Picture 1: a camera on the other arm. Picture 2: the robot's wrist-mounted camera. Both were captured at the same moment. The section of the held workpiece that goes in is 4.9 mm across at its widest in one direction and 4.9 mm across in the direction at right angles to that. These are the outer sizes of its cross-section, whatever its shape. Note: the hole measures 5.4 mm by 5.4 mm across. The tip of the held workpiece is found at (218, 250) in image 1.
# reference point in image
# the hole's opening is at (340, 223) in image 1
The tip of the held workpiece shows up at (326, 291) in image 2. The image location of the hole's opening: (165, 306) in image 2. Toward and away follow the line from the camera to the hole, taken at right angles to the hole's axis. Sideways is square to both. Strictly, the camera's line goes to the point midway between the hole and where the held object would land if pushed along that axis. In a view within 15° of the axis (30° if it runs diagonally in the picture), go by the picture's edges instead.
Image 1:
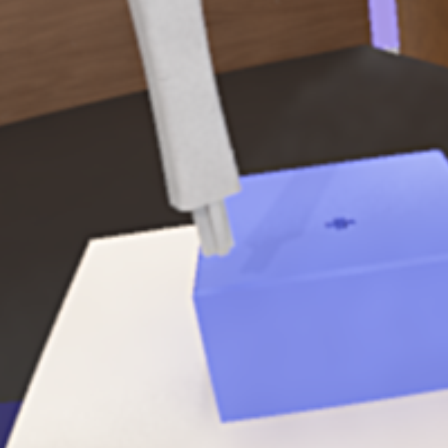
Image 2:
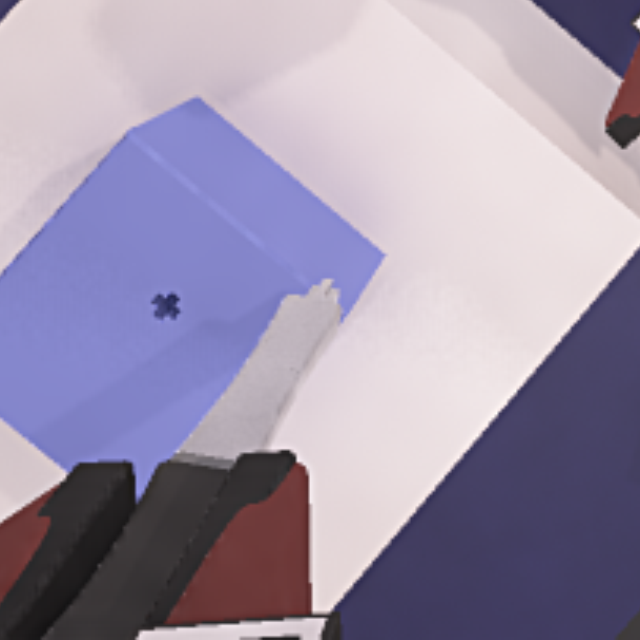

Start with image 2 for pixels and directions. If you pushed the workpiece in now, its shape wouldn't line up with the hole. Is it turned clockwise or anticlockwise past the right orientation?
It's turned anticlockwise past it.

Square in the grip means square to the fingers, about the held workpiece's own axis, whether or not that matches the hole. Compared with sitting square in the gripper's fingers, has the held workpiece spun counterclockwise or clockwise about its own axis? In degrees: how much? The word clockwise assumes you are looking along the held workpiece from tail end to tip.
Unclear from this view: probably between 28° clockwise and 0°. I'd look again from closer, or from another side.

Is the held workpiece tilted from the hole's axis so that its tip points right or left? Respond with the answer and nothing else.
left
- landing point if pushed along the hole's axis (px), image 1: (229, 305)
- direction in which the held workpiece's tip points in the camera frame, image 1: [0.13, 0.89, 0.44]
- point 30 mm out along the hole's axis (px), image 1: (322, 67)
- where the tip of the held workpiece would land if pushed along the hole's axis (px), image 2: (343, 268)

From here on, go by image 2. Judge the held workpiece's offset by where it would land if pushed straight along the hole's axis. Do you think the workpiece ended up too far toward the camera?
Yes
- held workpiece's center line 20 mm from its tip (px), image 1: (190, 126)

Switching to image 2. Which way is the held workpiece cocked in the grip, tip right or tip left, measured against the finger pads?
left
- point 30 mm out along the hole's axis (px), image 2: (62, 401)
